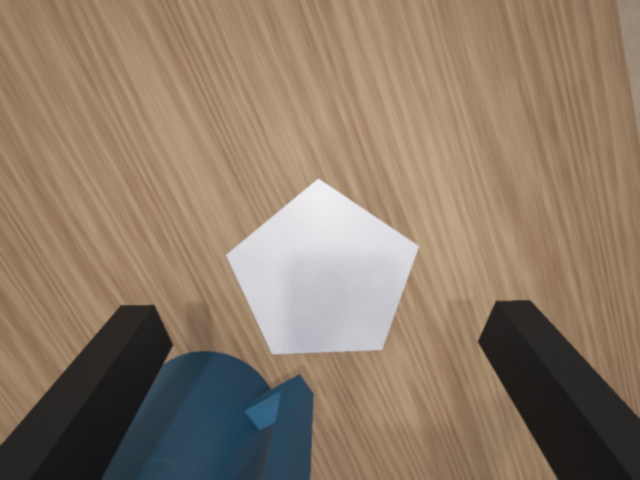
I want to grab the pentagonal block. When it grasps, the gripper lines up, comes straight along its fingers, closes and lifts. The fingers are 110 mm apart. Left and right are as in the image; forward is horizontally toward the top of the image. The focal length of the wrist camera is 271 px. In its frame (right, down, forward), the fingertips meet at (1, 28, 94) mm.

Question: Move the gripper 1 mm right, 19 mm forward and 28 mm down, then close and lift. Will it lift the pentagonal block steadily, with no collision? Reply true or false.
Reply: true

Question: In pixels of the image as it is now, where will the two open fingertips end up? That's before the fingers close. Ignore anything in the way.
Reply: (200, 250) and (453, 246)

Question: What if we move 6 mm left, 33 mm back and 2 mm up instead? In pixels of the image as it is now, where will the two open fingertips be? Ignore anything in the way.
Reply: (157, 408) and (459, 405)

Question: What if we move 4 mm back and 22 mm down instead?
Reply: (196, 305) and (451, 302)

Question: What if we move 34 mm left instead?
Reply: (69, 321) and (383, 317)

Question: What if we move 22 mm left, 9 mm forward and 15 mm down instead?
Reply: (130, 282) and (407, 279)

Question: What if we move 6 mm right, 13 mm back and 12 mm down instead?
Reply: (203, 336) and (476, 333)

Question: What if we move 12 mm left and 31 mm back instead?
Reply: (143, 397) and (439, 394)
